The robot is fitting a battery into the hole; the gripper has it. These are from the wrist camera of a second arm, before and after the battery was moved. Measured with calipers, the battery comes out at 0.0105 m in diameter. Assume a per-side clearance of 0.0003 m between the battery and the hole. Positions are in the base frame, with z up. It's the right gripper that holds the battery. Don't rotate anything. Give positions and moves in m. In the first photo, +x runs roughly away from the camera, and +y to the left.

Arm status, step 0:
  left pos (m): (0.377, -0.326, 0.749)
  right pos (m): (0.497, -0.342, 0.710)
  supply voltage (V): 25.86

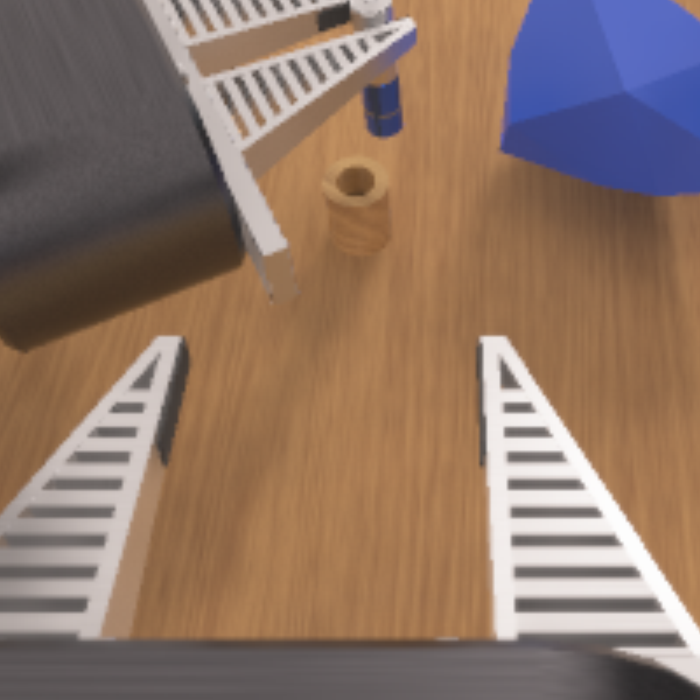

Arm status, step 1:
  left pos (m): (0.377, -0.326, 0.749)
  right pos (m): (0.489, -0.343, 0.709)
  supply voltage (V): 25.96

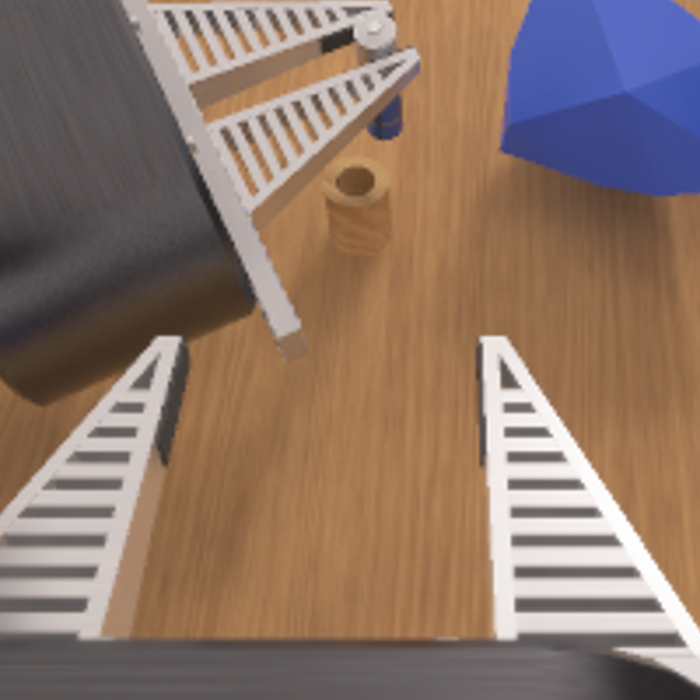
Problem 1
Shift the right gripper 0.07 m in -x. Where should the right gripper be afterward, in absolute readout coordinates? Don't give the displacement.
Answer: (0.419, -0.343, 0.709)
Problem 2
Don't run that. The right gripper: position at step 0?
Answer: (0.497, -0.342, 0.710)
